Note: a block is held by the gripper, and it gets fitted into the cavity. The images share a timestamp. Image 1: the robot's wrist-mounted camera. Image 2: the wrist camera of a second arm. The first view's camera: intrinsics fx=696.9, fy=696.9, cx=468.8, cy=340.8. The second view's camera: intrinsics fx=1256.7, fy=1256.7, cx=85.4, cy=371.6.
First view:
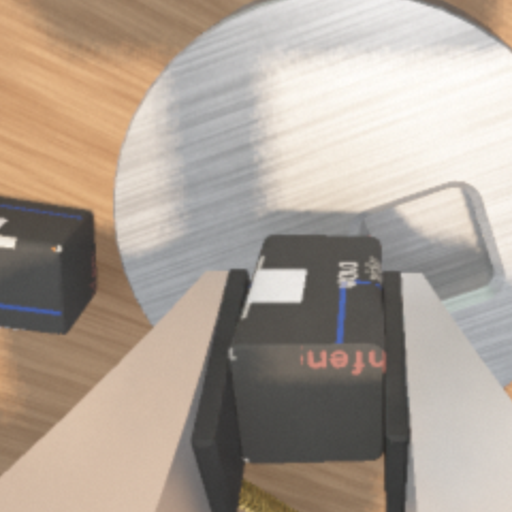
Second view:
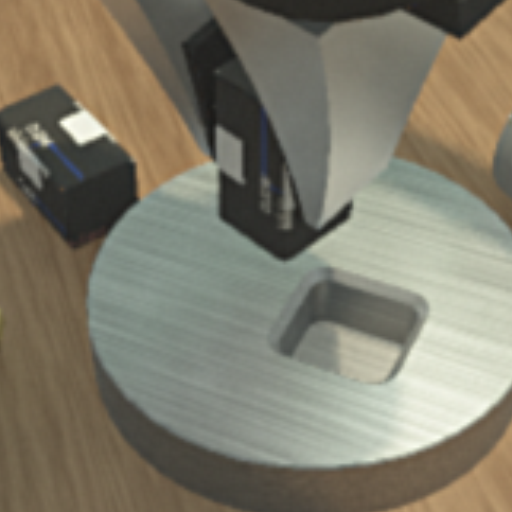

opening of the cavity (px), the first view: [429, 257]
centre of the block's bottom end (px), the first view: [324, 286]
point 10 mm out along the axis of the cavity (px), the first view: [433, 284]
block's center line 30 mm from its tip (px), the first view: [310, 407]
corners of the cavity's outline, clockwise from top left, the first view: [353, 224], [467, 186], [499, 287], [395, 321]
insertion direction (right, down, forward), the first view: [-0.12, -0.53, 0.84]
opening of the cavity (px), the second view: [348, 323]
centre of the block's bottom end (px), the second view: [284, 216]
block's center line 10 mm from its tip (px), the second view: [285, 171]
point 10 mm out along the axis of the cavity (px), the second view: [352, 281]
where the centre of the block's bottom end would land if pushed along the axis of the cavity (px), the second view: [283, 270]
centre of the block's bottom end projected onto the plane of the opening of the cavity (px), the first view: [329, 250]
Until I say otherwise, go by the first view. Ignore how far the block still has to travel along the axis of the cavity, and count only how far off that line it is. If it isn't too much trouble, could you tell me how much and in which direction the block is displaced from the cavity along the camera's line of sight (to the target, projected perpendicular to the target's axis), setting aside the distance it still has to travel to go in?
1 mm toward the camera
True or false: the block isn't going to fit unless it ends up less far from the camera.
False
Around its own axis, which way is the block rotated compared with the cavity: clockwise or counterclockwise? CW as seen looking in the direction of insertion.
clockwise
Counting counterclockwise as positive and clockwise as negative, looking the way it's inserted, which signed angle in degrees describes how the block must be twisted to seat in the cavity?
21°
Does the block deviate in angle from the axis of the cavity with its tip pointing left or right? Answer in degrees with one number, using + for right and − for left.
0
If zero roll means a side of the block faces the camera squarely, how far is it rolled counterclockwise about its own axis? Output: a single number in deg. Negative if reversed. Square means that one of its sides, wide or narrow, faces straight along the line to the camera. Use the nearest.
+8
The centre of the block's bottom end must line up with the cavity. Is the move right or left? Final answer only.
right
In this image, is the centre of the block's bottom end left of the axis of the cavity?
yes
